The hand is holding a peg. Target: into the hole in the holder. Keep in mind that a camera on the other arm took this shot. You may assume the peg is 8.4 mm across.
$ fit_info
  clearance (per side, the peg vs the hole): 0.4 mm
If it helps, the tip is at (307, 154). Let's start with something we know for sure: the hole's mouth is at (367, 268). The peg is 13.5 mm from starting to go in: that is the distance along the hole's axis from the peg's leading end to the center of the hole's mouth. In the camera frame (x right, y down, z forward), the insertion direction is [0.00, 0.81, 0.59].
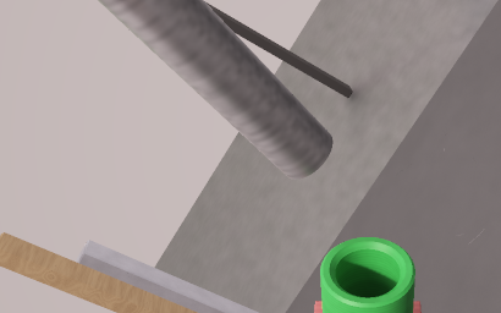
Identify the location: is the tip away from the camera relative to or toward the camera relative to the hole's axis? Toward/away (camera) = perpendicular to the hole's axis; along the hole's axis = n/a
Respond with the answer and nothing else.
Away
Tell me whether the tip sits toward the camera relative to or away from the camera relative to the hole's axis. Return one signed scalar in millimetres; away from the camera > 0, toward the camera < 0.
9.1
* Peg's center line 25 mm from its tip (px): (183, 31)
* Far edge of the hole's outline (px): (366, 245)
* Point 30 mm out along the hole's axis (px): (367, 86)
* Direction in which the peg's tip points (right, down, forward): [0.53, 0.59, 0.60]
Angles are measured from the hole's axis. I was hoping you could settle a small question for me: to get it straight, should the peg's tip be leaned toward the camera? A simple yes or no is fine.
Yes
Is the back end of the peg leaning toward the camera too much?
Yes
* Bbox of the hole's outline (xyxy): [335, 245, 400, 293]
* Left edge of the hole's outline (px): (335, 269)
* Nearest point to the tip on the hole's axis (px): (367, 194)
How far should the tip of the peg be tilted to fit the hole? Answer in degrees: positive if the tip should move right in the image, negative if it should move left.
-33°
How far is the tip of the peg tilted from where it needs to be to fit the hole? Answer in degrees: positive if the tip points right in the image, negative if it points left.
+33°
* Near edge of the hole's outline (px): (369, 293)
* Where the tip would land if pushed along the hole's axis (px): (312, 225)
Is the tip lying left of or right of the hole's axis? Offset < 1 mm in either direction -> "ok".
Left
